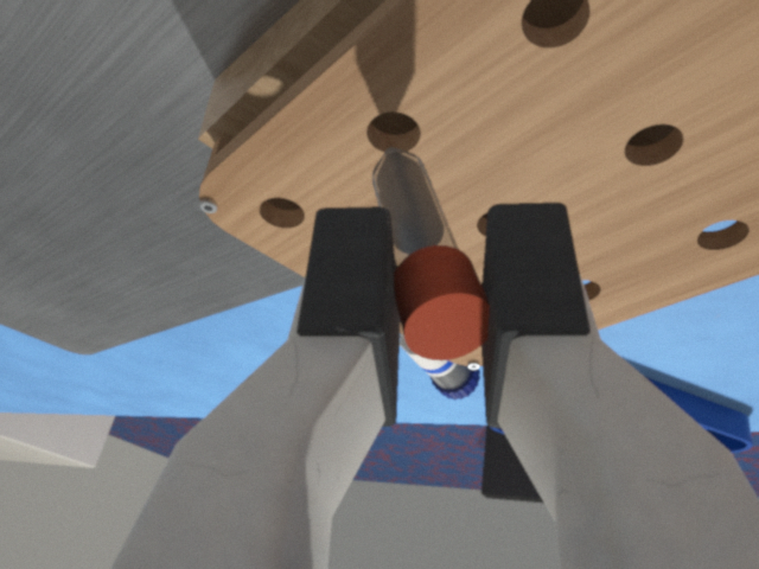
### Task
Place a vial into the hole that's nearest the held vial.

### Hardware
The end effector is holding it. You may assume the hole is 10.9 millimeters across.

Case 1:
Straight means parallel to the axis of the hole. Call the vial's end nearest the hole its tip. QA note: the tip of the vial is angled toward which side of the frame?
Left

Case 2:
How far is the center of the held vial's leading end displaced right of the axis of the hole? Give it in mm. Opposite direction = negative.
-0.2

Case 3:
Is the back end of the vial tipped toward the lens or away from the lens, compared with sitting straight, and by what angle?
Toward the lens, 15.9°

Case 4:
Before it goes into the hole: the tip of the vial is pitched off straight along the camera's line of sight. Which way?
Away from the lens

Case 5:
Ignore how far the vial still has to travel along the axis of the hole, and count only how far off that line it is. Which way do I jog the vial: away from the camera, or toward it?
toward

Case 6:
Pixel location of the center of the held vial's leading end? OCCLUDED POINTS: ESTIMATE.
(391, 153)

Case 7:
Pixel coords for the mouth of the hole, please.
(393, 133)

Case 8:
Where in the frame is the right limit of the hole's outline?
(420, 135)

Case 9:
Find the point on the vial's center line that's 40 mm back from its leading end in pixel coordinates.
(433, 281)

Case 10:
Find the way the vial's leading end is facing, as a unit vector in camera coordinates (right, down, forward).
[-0.14, -0.63, 0.76]

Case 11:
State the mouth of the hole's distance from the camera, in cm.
12.3 cm

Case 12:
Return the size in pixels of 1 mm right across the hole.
5.0

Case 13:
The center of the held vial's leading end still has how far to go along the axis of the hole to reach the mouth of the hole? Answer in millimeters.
4.7 mm

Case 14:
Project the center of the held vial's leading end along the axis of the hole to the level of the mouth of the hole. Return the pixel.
(392, 136)

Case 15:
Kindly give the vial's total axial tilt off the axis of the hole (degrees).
19.1°
